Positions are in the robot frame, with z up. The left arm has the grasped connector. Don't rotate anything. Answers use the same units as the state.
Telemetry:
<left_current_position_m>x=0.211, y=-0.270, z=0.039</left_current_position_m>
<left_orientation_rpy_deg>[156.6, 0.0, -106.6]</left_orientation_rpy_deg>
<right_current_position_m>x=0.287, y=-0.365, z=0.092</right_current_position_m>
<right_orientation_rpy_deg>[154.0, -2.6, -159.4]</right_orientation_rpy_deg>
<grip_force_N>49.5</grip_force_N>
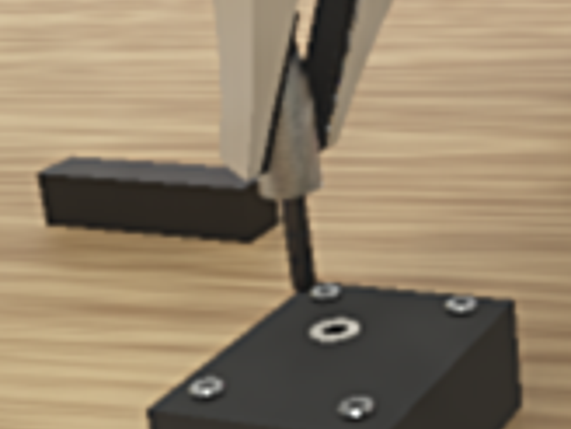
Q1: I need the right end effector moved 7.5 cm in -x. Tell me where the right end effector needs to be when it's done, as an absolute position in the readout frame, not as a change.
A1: x=0.212, y=-0.365, z=0.092
